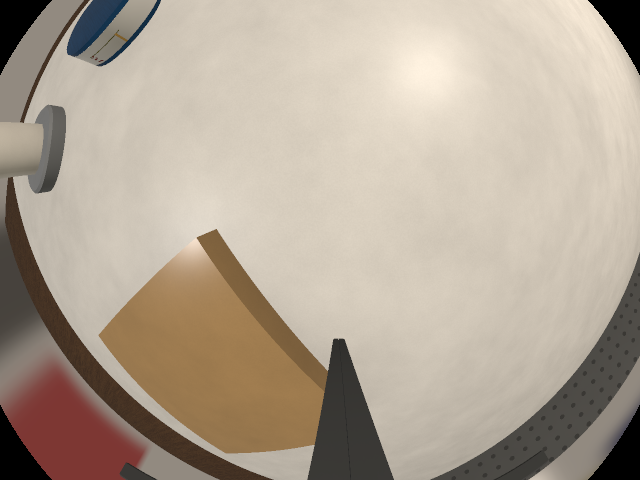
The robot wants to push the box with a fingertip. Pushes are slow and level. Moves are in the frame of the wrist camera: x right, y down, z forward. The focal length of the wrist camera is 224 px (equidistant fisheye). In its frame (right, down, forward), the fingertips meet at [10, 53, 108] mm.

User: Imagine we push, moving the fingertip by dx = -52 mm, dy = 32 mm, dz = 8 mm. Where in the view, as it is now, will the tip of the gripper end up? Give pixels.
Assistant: [252, 376]

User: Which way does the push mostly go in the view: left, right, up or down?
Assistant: left

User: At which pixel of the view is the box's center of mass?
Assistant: [215, 388]

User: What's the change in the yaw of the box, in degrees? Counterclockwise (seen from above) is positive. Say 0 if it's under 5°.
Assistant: 0

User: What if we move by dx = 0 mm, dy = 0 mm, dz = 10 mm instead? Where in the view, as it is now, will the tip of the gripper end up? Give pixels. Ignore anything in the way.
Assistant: [337, 334]

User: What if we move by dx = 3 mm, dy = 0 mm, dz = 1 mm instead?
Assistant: [343, 340]

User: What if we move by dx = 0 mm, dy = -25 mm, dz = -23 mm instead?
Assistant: [344, 311]

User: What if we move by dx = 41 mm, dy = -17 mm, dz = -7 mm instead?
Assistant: [420, 310]

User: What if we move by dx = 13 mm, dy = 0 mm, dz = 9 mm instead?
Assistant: [359, 334]
